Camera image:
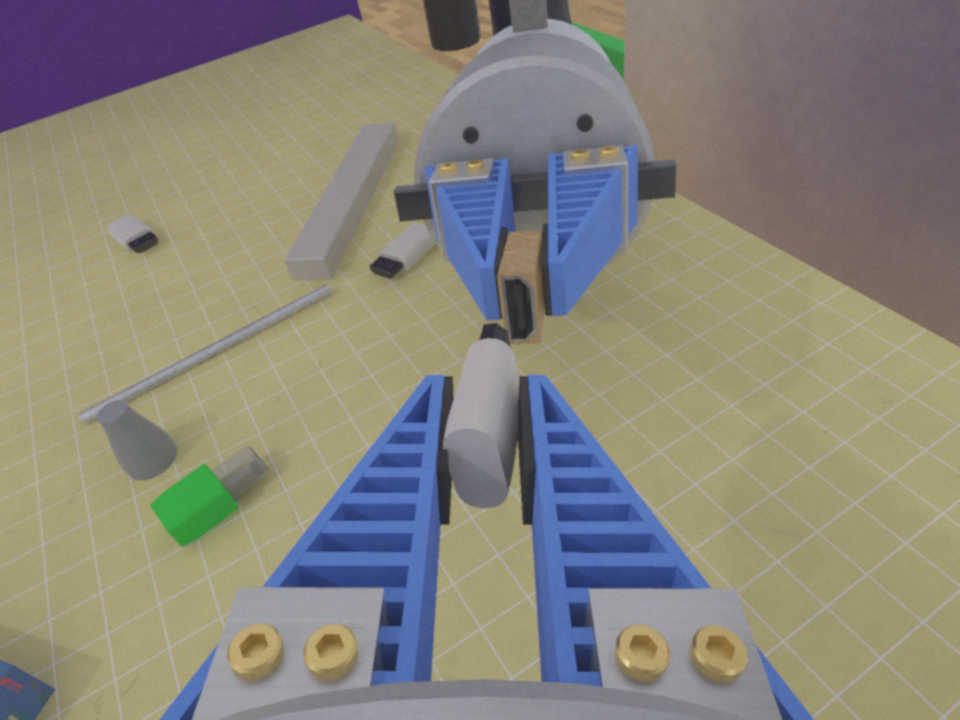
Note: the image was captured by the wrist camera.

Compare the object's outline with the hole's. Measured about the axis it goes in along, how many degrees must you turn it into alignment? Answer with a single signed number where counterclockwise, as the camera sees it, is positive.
-5 degrees

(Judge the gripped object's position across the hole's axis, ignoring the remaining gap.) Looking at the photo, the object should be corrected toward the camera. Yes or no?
Yes

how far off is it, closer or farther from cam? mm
farther, 4 mm

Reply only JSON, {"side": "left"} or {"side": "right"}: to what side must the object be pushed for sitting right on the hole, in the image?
{"side": "right"}

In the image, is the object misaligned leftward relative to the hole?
Yes
